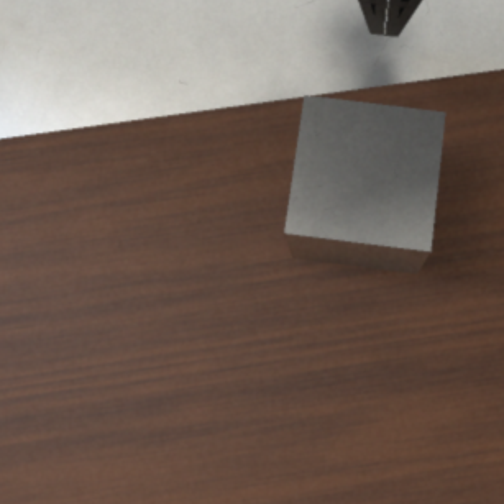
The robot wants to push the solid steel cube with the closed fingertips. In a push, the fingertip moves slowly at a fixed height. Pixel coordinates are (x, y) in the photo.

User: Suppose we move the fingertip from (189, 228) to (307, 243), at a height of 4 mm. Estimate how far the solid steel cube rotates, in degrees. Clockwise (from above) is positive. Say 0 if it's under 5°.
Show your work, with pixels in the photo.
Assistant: In the photo, it goes mostly right.
The center of mass is at (364, 189). Projected to the push's height, it's at (362, 202).
The push's line passes below the center of mass.
Pushing right, below the center of mass, turns it counterclockwise.
Answer: -13
